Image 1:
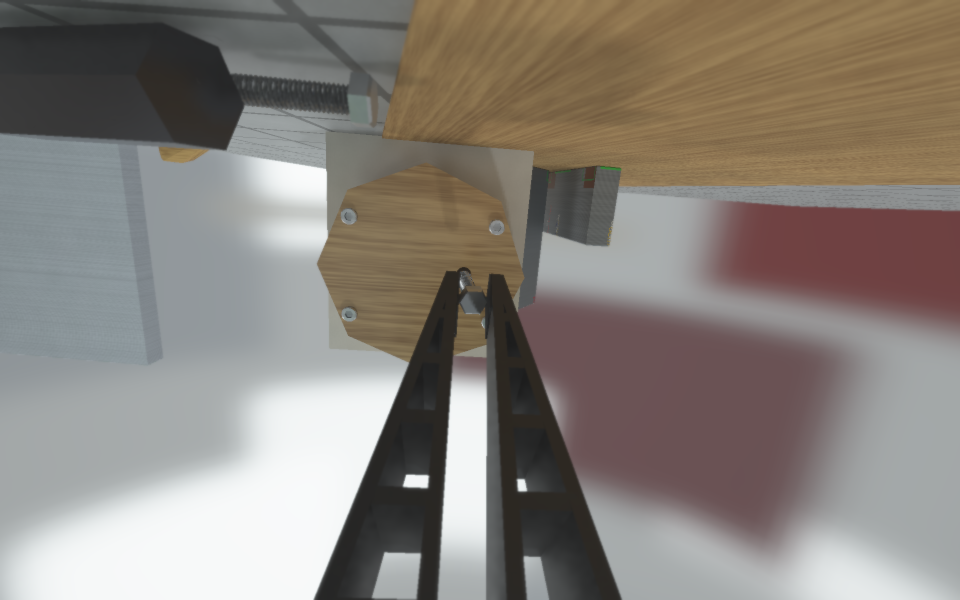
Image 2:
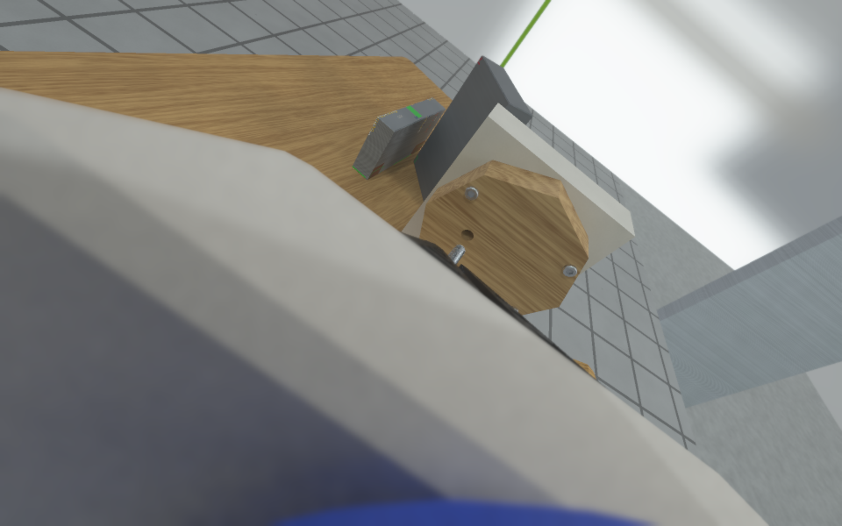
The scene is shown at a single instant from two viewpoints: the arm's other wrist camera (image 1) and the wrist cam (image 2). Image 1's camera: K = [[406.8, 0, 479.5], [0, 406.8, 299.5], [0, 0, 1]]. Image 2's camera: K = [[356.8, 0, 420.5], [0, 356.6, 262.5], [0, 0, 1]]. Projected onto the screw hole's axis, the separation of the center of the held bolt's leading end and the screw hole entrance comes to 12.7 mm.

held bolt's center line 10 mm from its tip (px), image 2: [453, 257]
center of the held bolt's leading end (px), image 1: [463, 277]
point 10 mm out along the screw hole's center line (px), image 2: [462, 245]

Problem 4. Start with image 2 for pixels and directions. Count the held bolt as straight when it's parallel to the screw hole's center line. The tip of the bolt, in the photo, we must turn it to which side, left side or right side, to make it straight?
left
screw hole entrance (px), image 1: [463, 274]
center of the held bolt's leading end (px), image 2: [459, 249]
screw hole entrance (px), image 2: [467, 235]
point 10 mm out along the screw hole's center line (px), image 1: [463, 279]

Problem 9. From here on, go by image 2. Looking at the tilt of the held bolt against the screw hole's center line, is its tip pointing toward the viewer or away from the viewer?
away

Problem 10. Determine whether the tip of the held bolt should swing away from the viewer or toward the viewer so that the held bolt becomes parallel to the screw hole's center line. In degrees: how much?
toward, 8.5 deg
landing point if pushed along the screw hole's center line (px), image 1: [463, 271]
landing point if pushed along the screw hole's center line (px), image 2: [466, 236]

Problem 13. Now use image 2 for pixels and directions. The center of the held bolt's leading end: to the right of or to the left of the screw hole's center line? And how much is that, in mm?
left, 0.2 mm

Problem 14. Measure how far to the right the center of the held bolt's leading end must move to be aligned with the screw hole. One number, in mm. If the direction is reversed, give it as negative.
0.2
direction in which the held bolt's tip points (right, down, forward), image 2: [0.38, -0.42, 0.82]
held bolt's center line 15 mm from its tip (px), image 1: [468, 289]

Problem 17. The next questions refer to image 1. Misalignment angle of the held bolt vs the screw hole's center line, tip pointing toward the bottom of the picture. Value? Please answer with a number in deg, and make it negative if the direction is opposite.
-7.2

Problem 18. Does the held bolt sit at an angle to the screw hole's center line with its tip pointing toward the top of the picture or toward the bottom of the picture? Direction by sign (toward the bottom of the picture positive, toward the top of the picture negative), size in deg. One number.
-7.2

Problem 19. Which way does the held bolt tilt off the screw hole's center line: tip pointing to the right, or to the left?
left
